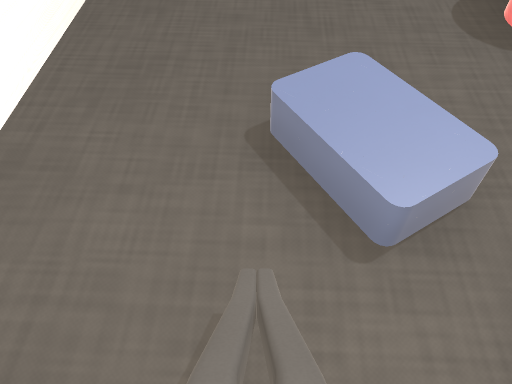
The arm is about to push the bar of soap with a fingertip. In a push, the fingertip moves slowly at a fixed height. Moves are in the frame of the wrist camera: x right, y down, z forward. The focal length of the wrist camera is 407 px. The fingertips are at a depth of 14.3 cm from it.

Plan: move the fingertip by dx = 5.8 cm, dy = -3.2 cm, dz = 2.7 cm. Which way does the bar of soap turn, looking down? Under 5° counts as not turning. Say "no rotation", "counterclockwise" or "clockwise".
counterclockwise
